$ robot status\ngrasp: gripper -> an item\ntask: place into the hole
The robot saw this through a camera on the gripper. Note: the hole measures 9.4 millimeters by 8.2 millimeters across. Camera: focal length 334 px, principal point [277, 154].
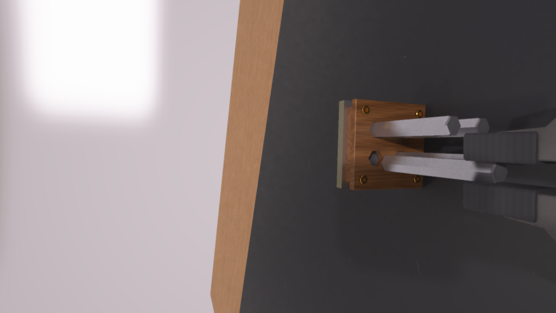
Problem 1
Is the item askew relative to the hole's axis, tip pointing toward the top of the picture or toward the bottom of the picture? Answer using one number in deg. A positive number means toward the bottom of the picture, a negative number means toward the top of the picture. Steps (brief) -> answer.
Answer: Tip at [387, 162]
50 mm back along its center line: [479, 170]
If it were straight, that would be at [479, 170]
The difference has a component of 0.0 px toward the top of the picture
At about 2.72 px/mm, that's 0.0 / 2.72 = 0.0 mm
Its rear end leans asin(0.0 / 50) = 0° that way
=> 0
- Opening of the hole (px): [375, 158]
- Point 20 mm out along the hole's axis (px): [402, 160]
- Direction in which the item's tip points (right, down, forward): [-0.36, -0.03, 0.93]
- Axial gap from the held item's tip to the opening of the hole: 8.1 mm
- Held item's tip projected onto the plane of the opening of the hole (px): [377, 162]
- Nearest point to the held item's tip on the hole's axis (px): [386, 159]
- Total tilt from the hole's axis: 0°
